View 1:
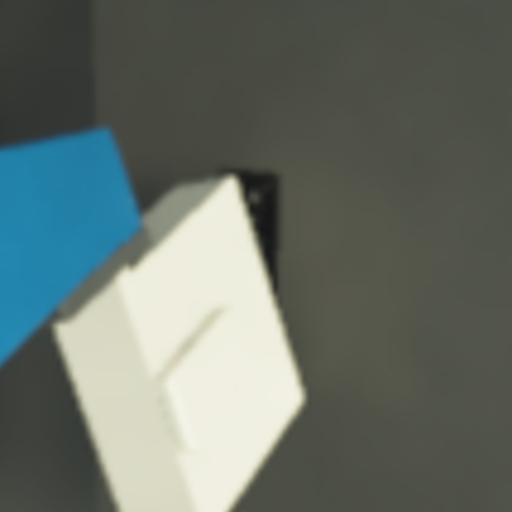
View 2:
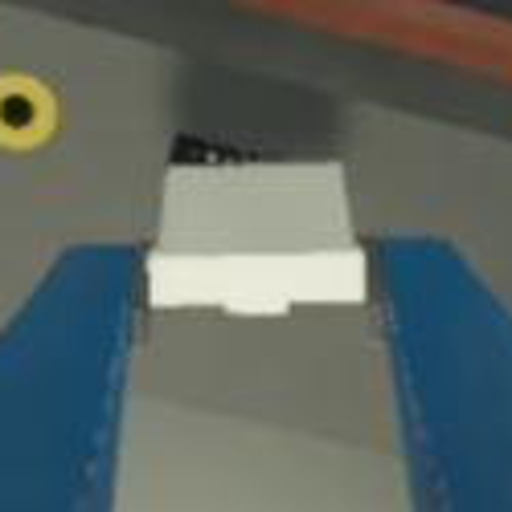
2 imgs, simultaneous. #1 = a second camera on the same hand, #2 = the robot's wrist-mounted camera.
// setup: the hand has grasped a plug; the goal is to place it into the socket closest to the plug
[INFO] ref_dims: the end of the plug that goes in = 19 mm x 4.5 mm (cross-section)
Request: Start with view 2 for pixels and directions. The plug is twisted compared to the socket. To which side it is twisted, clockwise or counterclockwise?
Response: Counterclockwise
